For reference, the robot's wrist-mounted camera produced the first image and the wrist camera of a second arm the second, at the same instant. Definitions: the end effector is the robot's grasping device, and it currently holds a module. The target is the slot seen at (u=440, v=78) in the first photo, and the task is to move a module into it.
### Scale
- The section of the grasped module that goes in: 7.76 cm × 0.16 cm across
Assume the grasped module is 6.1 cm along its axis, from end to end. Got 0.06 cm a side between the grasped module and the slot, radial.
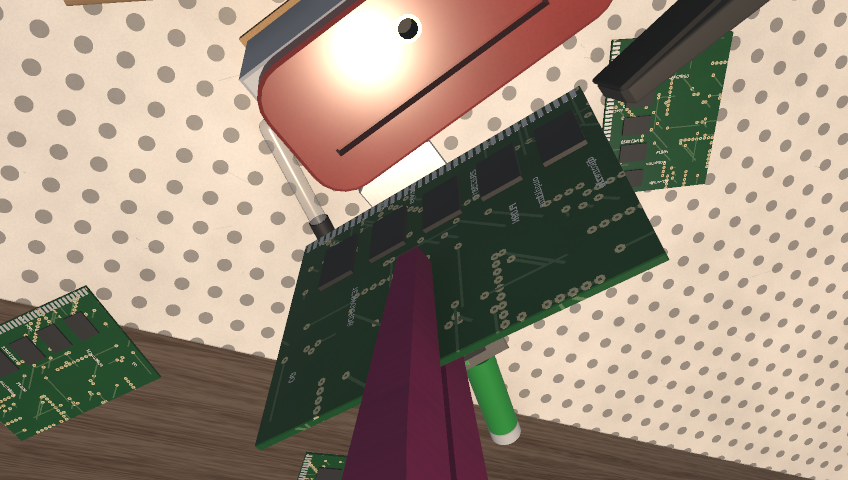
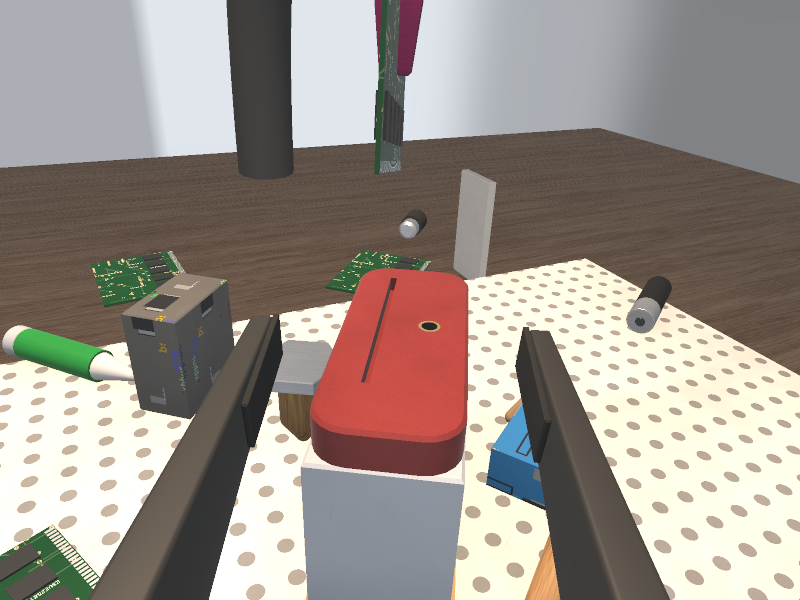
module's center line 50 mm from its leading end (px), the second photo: (397, 23)
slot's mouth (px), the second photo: (381, 322)
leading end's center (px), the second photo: (389, 172)
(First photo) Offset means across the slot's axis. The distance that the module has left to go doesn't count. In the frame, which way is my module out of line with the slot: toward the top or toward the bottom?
bottom
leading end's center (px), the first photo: (433, 174)
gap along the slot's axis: 52.6 mm
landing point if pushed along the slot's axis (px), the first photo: (397, 113)
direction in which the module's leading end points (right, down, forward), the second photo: [-0.06, 0.97, 0.23]
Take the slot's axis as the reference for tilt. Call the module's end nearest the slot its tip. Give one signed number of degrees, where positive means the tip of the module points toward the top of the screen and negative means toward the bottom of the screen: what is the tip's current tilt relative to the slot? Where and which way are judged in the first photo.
8
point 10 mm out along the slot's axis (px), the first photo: (448, 86)
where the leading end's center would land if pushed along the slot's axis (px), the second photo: (385, 301)
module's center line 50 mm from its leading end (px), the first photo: (436, 316)
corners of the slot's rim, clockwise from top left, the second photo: (390, 278), (397, 279), (369, 381), (361, 381)
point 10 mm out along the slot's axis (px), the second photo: (382, 298)
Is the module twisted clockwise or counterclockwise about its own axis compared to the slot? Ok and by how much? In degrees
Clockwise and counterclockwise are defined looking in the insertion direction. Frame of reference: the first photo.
counterclockwise, 1°
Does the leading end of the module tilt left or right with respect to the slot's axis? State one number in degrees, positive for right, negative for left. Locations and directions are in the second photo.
-1
